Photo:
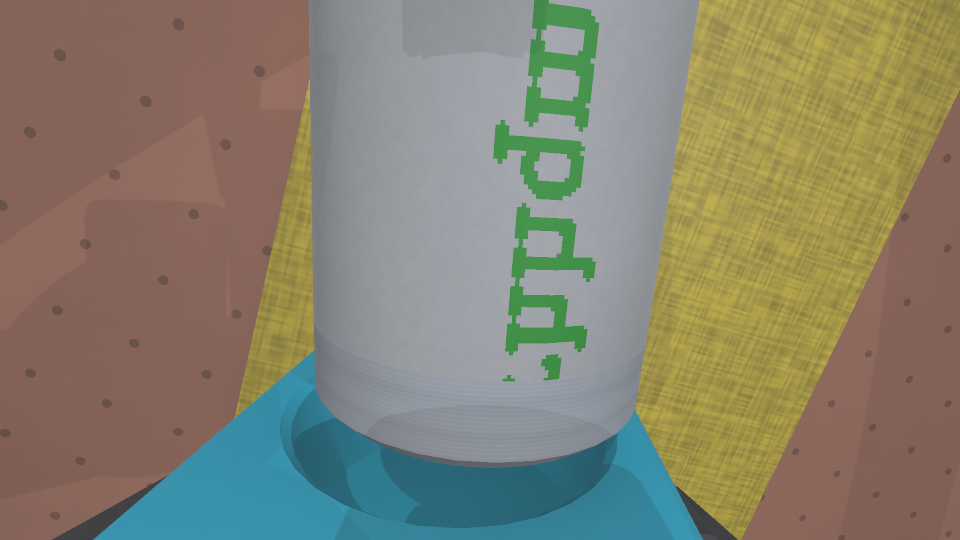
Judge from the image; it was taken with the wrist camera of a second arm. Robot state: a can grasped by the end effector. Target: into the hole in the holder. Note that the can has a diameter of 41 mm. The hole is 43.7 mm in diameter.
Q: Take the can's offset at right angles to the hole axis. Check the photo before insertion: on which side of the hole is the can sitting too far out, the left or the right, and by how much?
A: The right, 3 mm
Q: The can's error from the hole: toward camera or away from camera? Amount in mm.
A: Toward camera, 3 mm.
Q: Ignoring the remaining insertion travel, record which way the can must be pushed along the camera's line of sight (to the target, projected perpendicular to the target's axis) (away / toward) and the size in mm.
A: Away, 3 mm
